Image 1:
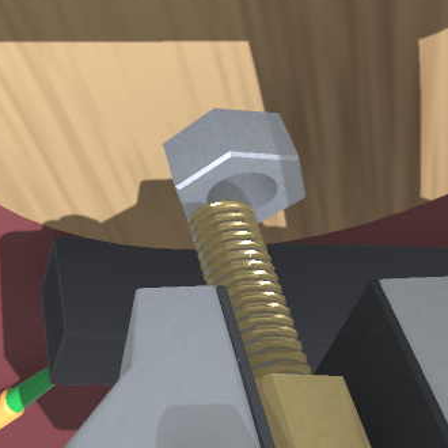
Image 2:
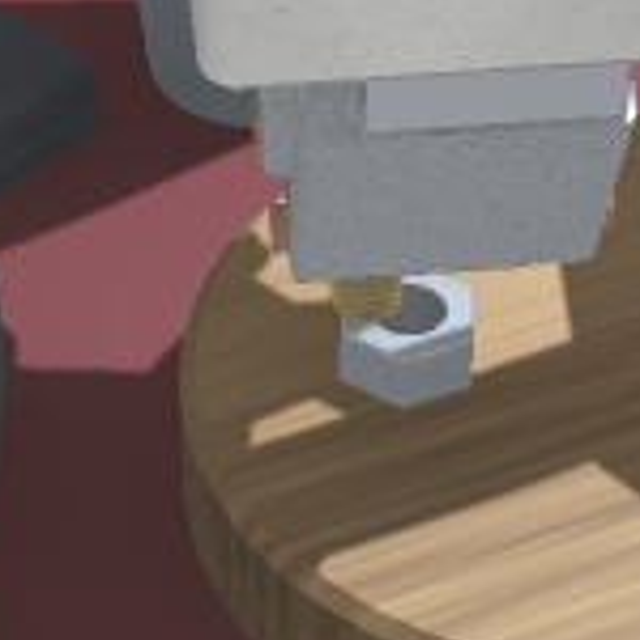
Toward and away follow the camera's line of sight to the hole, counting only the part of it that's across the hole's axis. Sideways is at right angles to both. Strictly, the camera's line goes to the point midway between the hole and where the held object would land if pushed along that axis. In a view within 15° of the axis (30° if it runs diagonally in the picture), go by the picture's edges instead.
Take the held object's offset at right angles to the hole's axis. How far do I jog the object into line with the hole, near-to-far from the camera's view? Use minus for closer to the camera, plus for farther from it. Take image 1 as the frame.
-3.5 mm
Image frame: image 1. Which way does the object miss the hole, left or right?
left
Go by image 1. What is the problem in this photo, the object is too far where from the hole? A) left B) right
A
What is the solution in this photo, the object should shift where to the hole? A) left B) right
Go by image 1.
B
